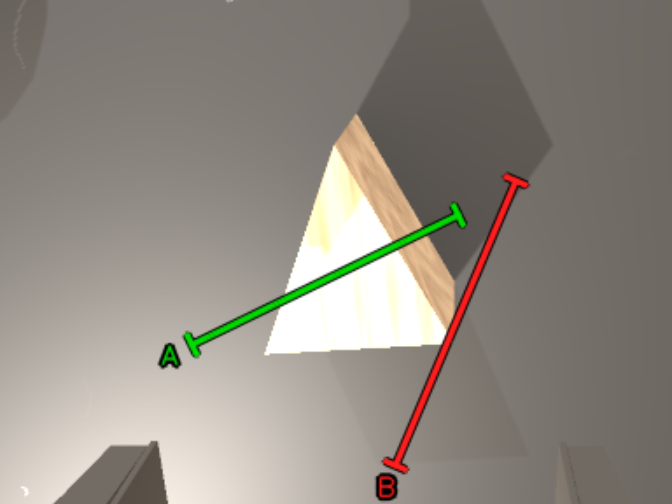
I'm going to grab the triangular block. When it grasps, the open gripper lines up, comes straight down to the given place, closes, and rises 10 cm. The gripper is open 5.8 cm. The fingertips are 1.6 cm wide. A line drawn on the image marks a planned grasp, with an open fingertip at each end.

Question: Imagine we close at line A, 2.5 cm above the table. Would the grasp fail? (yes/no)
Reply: no
